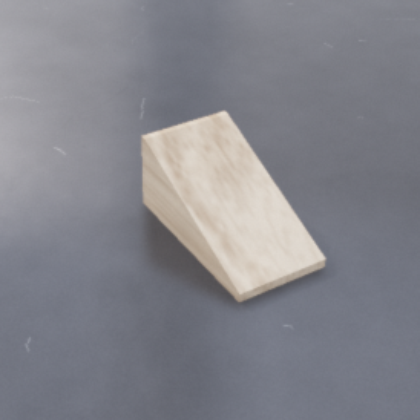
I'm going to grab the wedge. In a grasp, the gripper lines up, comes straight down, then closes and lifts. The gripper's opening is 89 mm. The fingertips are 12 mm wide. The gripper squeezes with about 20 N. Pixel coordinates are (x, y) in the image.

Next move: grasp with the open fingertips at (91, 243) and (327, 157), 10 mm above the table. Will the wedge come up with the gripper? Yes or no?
Yes
